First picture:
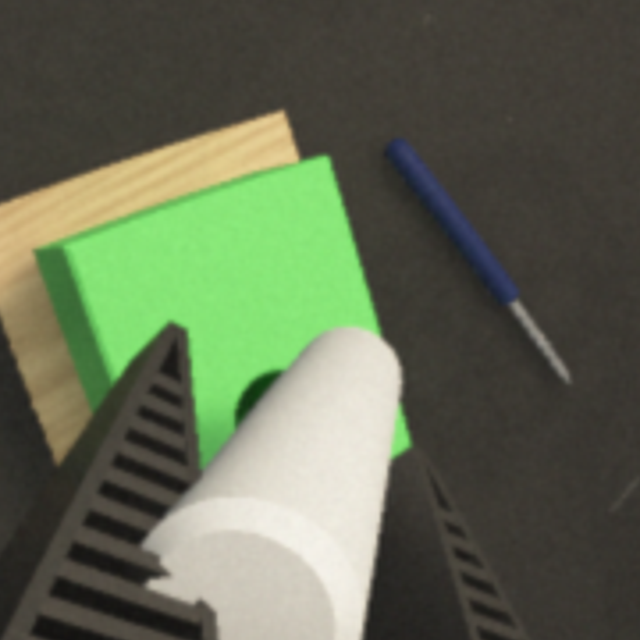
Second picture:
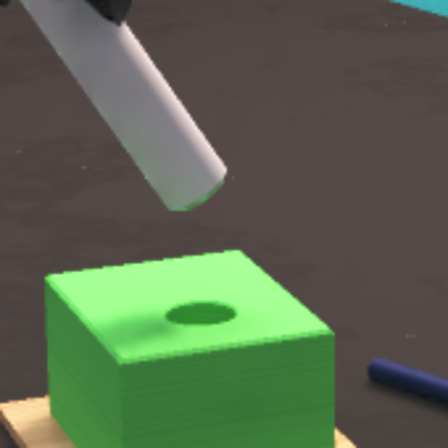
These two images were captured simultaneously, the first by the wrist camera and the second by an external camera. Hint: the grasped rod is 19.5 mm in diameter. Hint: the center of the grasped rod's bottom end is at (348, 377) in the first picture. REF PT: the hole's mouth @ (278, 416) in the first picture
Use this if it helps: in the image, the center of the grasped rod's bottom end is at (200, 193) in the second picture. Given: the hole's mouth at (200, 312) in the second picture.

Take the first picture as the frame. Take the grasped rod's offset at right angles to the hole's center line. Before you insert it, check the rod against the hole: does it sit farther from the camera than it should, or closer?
Closer
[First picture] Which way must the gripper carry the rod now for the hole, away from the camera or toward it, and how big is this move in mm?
Away from the camera, 3.5 mm.
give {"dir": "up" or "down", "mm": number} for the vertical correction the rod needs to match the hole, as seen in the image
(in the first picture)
{"dir": "down", "mm": 11.5}
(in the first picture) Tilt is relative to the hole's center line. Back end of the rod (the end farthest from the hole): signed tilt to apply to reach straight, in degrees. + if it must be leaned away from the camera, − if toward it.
30°
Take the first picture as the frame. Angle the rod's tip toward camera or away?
toward
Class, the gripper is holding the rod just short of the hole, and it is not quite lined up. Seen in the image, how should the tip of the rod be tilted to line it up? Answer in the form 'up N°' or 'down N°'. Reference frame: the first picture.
down 13°
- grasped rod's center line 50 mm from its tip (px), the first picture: (316, 448)
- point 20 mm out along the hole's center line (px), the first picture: (319, 433)
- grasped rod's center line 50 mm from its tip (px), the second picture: (99, 49)
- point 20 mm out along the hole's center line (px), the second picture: (199, 243)
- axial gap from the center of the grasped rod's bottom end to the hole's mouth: 30.4 mm
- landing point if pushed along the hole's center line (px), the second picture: (203, 298)
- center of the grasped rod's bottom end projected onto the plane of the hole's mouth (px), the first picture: (281, 360)
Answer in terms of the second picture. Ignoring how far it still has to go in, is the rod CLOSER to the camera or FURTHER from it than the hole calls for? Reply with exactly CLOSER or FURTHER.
FURTHER
